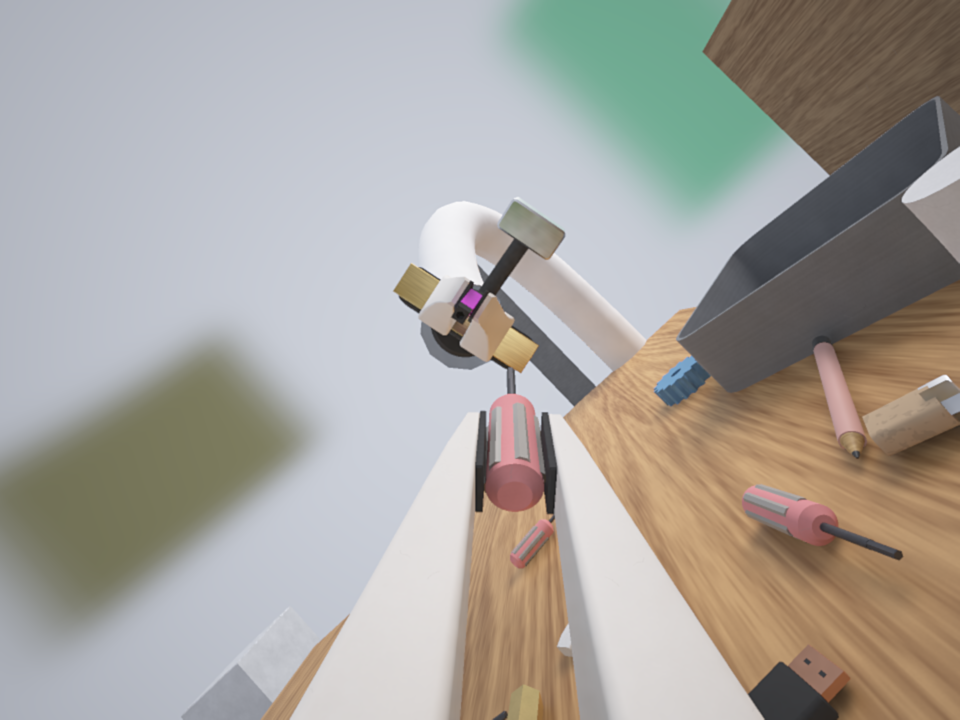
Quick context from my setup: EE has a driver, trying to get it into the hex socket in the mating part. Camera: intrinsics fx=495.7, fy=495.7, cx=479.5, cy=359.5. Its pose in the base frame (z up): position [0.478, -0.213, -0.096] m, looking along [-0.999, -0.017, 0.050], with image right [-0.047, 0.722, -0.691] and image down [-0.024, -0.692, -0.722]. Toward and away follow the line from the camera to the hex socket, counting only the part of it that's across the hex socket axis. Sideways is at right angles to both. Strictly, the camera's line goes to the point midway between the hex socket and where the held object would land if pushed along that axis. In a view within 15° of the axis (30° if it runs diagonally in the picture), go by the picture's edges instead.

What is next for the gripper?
Swing the driver's back end 8 degrees left and 6 degrees to the far side, pivoting on its leading end. Turn it 8 degrees clockwise, as seen from its back end. Move the driver 27.8 mm left and 3.0 mm to the near side. Then slide it straight in.
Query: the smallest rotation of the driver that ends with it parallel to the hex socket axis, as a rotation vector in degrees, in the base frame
[-4, -5, -8]
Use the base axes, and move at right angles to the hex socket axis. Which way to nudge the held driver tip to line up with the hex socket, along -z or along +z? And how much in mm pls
+z, 27.2 mm
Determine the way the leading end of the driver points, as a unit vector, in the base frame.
[-0.91, 0.29, 0.30]
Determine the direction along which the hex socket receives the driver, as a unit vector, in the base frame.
[-0.88, 0.42, 0.19]
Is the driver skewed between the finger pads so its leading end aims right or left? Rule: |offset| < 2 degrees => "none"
none
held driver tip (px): (510, 370)
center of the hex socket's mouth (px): (460, 315)
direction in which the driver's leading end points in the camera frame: [0.04, -0.39, 0.92]
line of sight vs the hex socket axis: 25 degrees
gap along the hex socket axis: 15.6 mm
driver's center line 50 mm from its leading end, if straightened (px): (483, 444)
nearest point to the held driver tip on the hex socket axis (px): (449, 329)
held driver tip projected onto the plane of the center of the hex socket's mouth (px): (516, 354)
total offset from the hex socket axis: 27.9 mm
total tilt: 10 degrees
